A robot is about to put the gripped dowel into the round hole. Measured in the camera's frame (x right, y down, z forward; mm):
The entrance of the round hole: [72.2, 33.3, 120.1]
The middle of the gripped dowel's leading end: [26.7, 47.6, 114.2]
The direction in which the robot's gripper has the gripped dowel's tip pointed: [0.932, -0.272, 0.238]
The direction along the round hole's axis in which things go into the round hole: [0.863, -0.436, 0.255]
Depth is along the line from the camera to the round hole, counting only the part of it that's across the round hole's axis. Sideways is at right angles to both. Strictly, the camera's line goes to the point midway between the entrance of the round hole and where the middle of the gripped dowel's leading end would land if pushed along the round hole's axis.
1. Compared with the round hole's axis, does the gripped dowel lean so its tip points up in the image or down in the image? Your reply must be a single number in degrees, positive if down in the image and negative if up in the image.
+9
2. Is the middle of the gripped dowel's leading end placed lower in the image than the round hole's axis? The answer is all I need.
no
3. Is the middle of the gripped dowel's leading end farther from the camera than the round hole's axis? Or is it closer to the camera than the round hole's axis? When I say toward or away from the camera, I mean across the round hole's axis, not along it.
farther
